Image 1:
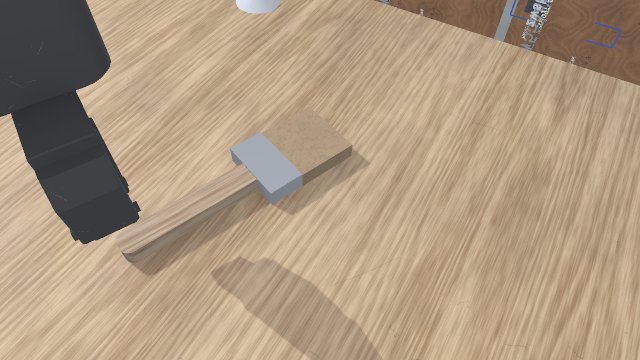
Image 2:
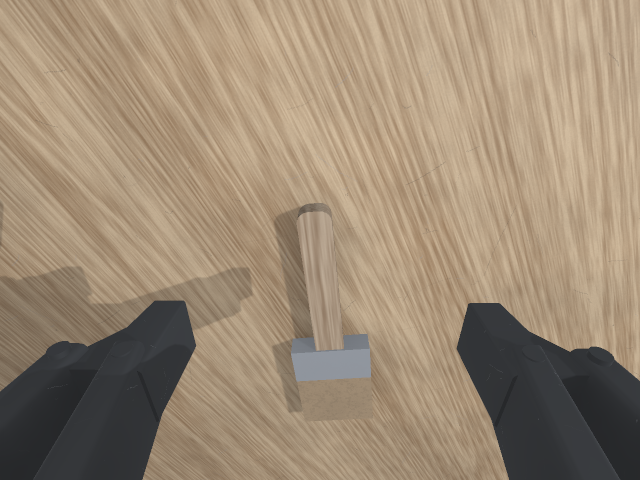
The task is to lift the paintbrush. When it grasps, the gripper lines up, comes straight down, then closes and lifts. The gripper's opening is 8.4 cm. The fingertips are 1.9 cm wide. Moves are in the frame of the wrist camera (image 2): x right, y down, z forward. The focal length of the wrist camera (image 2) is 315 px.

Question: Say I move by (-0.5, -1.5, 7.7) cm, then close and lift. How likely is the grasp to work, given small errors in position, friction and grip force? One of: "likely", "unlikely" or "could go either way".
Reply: likely

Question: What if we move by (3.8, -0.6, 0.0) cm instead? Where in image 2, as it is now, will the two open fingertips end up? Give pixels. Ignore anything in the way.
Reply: (311, 305) and (584, 307)

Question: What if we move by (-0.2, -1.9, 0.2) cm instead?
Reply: (188, 264) and (453, 266)
